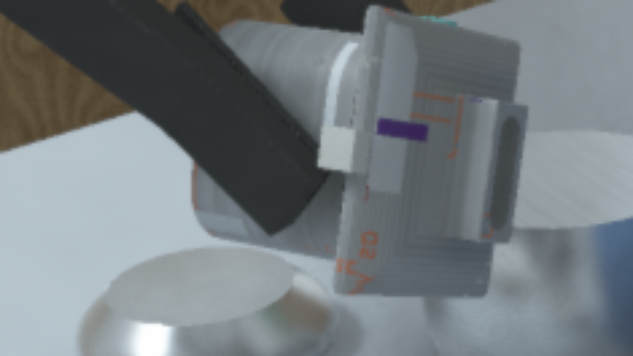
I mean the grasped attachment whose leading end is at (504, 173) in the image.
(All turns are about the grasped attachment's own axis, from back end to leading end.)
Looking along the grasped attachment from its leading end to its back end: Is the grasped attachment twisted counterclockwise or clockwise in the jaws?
clockwise
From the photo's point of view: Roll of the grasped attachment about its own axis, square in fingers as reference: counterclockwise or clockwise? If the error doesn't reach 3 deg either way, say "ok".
clockwise
